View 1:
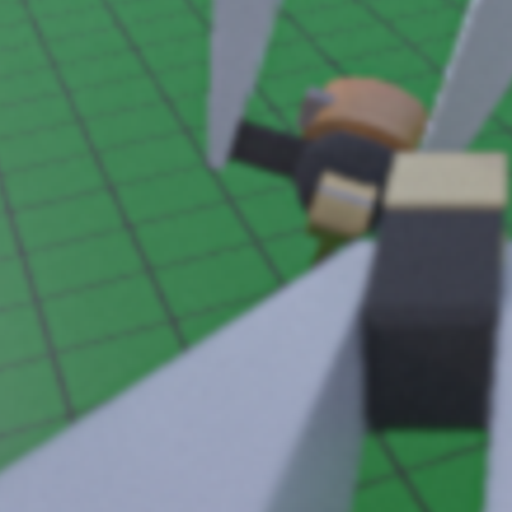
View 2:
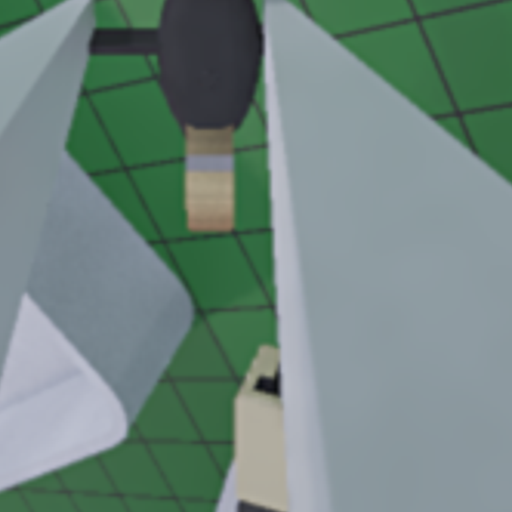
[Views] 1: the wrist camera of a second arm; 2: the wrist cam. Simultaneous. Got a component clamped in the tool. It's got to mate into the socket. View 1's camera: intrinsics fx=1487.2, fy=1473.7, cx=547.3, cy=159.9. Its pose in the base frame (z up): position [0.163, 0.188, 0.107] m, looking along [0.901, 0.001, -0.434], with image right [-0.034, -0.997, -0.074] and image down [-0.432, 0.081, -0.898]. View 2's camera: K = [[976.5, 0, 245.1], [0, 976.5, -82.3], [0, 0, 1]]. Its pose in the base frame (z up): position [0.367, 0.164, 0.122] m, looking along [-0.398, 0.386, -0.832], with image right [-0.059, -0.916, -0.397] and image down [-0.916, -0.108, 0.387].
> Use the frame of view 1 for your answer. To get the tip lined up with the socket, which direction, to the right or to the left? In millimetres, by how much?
right, 9.9 mm
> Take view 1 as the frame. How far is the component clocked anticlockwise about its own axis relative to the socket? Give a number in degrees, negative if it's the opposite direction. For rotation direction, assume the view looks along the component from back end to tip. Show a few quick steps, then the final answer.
Across its tip, its midline runs from x=304, y=244 to x=349, y=258
Matched to the socket, that would run from x=303, y=251 to x=350, y=251
So it's rolled about 19° anticlockwise
Final answer: 19
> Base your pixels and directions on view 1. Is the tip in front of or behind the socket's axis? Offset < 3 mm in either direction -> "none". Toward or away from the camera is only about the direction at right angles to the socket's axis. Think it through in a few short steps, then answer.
View 1: tip at x=326, y=251, socket at x=453, y=201
View 2: tip at x=210, y=220, socket at x=287, y=377
Let g be the gap along the axis, d the offset away from view 1's camera, and s the offset to the right in view 1
s ≈ -9.9 mm
In view 1 it looks -6.1 mm out along the axis: 0.32 g - 0.94 d - 0.12 s = -6.1
In view 2 it looks 16.8 mm out along the axis: 0.76 g + 0.65 d - 0.02 s = 16.8
Solving: g = 11.8 mm, d = 11.8 mm
Final answer: behind
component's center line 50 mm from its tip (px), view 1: x=374, y=115
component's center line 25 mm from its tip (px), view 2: x=209, y=27
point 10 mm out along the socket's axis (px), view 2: x=289, y=300
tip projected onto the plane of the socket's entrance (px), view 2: x=211, y=305
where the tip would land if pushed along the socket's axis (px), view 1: x=310, y=298
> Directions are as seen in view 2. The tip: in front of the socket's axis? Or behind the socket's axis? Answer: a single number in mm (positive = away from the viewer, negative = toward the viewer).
12.4
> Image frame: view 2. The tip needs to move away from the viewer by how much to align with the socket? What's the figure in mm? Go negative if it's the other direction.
-12.4
